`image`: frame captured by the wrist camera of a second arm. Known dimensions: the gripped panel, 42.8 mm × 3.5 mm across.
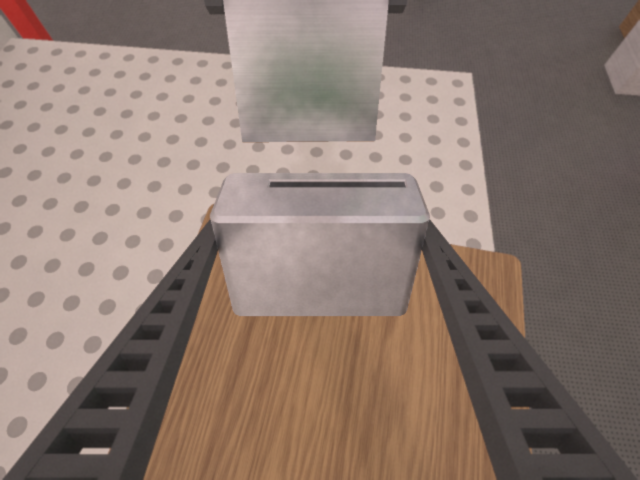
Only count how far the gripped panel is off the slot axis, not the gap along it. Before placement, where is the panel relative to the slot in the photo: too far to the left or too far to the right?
It's too far to the left.
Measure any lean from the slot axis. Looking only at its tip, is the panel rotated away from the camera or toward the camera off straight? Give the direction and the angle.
Toward the camera, 4°
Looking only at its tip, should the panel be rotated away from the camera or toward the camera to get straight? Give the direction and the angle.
Away from the camera, 4°
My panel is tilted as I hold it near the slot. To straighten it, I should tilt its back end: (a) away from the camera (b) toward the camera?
b
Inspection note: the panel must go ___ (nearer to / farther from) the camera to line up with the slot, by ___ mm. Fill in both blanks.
Nearer to, 11.8 mm
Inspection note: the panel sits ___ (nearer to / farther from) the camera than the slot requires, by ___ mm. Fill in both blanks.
Farther from, 11.8 mm
